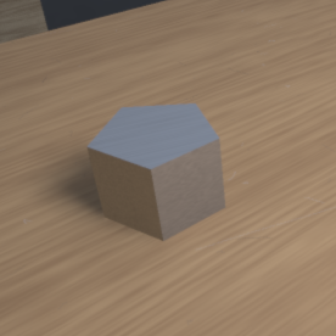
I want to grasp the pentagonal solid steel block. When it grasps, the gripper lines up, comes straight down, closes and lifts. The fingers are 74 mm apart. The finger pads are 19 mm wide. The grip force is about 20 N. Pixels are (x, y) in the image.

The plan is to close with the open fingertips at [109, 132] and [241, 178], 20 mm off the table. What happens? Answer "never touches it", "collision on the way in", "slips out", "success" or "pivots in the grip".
success
